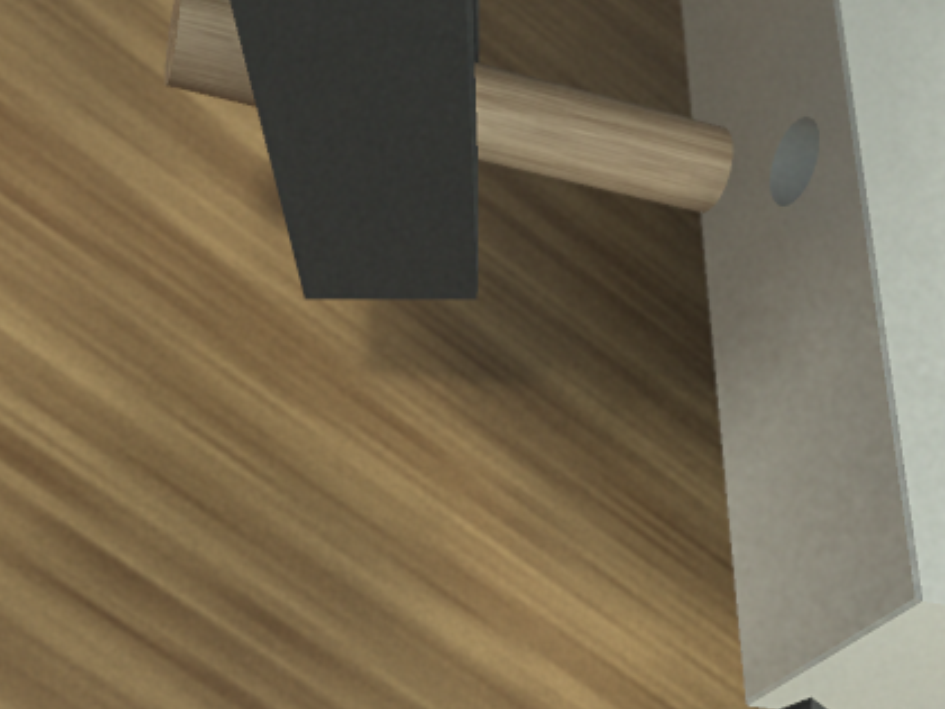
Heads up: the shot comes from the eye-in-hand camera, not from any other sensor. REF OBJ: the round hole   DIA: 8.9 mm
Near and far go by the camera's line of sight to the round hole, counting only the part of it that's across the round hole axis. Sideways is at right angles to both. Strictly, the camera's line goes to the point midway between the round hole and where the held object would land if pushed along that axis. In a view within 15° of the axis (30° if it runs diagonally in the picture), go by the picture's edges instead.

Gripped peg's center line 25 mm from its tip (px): x=479, y=112
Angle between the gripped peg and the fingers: 69°

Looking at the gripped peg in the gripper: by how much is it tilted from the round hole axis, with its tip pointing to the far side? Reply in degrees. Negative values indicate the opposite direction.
-2

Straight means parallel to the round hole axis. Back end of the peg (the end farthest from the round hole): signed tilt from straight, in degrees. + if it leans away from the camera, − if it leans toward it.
2°

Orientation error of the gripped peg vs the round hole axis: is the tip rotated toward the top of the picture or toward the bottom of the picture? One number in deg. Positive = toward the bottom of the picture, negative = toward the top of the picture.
-2

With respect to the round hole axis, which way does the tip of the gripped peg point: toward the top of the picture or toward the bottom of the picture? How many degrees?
2° up
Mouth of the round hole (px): x=794, y=161
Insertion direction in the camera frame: [0.92, 0.11, 0.39]
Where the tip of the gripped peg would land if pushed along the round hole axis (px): x=784, y=190
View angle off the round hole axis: 61°

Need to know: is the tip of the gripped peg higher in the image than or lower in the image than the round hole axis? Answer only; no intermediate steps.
Lower

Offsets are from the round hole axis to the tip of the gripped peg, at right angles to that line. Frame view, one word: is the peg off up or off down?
down
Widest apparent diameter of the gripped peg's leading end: 88 px
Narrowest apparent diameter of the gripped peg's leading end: 34 px
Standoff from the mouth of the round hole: 8.6 mm
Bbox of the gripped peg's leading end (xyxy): [692, 127, 732, 212]
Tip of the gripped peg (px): x=712, y=170
